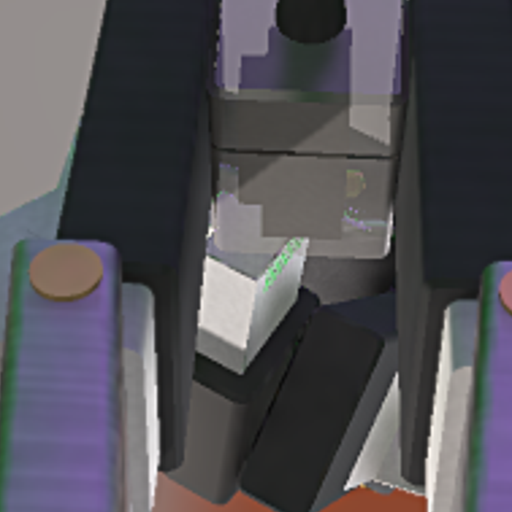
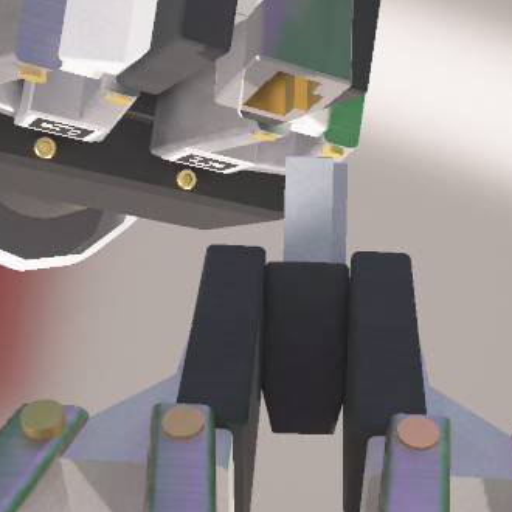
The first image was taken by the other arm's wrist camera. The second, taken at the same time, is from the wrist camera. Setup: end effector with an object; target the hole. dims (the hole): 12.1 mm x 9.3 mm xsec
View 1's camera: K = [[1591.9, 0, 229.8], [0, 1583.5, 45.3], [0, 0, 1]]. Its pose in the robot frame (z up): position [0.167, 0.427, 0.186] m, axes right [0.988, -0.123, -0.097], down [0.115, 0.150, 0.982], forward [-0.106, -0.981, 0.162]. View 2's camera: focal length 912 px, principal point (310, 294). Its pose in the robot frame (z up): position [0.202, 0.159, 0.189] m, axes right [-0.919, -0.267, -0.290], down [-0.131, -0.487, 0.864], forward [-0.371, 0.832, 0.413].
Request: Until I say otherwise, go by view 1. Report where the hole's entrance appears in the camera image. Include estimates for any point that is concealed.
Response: (303, 181)
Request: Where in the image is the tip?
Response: (257, 227)
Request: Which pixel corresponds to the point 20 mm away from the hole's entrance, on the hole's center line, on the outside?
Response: (299, 289)
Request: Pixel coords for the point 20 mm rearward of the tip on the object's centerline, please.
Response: (236, 352)
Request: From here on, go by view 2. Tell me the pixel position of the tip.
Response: (309, 164)
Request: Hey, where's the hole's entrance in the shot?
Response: (281, 94)
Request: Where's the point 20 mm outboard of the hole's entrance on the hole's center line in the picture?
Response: (276, 222)
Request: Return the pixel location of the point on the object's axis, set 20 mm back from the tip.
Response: (305, 302)
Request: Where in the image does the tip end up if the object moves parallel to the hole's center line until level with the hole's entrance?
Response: (311, 98)
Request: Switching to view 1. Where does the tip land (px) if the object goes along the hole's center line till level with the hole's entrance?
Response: (257, 167)
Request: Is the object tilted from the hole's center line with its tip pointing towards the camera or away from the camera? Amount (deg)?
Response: 10° away
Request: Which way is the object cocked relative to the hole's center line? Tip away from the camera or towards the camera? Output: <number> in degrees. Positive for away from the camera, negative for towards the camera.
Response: 10
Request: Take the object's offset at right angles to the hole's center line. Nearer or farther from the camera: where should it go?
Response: nearer
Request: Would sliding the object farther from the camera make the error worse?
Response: Yes
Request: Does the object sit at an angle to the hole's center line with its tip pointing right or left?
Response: right
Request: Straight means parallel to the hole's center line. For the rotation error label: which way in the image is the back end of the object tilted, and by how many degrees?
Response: Left, 6°
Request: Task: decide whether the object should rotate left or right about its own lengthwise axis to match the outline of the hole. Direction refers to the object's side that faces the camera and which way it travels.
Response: right
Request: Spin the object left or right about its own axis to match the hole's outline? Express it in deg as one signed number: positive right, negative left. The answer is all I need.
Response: 27
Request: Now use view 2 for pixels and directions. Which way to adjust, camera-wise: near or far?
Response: Near.
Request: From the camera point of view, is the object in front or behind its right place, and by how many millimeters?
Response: Behind, 1 mm
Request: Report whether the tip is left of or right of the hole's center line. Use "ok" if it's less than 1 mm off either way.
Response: right
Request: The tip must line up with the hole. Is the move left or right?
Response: left
